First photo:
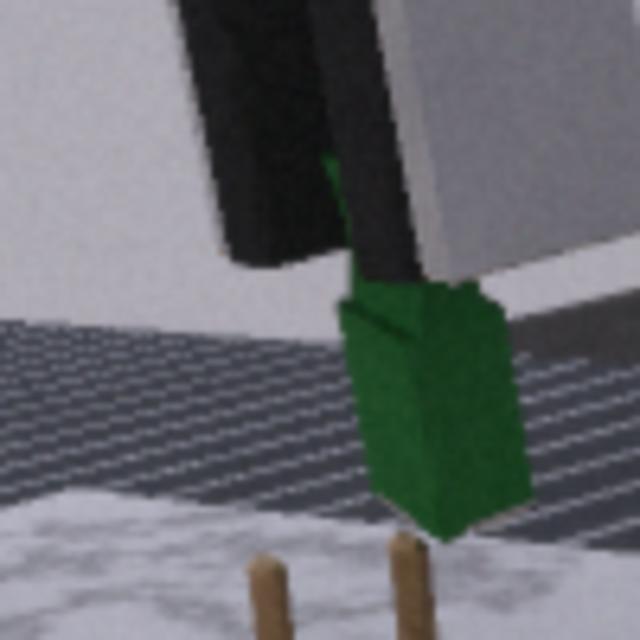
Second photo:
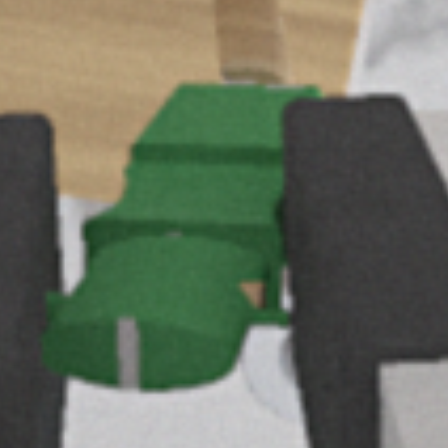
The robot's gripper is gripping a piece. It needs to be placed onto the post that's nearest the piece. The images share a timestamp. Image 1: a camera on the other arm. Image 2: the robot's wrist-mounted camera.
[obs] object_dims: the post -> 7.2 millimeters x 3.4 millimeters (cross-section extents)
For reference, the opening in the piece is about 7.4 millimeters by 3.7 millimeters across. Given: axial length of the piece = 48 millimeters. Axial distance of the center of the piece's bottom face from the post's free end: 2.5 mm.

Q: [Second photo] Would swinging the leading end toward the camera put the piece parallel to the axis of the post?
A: yes

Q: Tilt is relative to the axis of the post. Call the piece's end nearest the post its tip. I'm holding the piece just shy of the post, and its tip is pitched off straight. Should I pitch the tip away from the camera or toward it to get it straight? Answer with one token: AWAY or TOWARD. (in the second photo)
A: TOWARD

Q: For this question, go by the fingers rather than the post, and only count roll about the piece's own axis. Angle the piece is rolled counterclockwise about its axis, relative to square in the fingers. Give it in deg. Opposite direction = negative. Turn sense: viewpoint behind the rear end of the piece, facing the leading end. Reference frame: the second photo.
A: -1

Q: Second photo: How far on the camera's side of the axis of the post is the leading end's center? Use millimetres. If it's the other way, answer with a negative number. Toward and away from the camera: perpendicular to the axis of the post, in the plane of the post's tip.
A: -4

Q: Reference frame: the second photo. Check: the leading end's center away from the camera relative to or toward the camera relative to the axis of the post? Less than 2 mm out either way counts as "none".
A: away

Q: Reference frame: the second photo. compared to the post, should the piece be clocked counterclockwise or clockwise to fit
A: clockwise

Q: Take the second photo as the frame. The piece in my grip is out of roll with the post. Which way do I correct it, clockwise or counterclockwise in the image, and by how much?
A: Clockwise, by 12°.

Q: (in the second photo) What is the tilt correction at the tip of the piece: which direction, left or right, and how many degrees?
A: Left, 11°

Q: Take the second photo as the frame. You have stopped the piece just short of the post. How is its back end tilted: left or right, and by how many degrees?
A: Left, 11°

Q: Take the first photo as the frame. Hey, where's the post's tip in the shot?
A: (407, 536)

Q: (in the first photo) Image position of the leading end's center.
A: (453, 501)

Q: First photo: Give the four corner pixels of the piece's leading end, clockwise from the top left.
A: (369, 496), (463, 458), (539, 507), (442, 547)

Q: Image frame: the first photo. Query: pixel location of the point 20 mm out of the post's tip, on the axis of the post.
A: (384, 318)

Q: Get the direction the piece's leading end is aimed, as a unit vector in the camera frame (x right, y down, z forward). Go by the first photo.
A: [0.22, 0.86, 0.47]

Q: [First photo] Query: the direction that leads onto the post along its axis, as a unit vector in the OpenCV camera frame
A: [0.13, 0.96, 0.24]

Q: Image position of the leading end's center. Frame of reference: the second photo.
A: (250, 134)

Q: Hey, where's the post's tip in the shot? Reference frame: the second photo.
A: (257, 78)

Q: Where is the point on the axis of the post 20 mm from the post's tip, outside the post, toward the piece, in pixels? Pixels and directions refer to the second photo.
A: (271, 182)

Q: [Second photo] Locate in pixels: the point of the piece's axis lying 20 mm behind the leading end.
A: (212, 207)

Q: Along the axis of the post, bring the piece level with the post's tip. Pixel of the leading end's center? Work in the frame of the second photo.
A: (248, 122)

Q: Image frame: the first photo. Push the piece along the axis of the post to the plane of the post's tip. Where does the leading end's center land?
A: (456, 528)
